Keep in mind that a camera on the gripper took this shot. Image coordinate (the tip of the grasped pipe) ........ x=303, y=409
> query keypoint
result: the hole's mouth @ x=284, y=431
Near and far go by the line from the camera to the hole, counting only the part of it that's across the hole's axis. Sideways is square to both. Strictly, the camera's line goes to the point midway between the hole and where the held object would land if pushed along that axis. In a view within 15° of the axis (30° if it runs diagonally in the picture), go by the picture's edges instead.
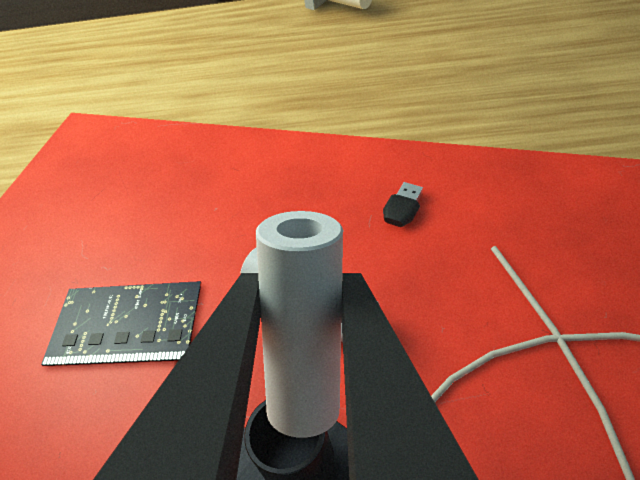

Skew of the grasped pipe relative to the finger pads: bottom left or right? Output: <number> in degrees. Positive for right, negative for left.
0
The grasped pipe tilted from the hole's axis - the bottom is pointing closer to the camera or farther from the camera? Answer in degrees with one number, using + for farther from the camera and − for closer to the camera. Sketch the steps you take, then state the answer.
Bottom at x=303, y=409
50 mm back along its center line: x=300, y=282
If it were straight, that would be at x=275, y=337
The difference has a component of 47.5 px farther from the camera
At about 2.98 px/mm, that's 47.5 / 2.98 = 15.9 mm
Its top leans asin(15.9 / 50) = 19° that way, so its bottom points closer to the camera
Final answer: -19
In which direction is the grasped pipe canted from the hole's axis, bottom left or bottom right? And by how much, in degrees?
Left, 16 deg
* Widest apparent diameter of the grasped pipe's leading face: 73 px
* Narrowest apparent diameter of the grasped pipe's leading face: 53 px
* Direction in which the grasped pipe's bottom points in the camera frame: [0.00, 0.89, 0.45]
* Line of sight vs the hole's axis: 22 deg
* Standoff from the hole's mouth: 17.5 mm
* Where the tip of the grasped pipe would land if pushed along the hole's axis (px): x=310, y=427
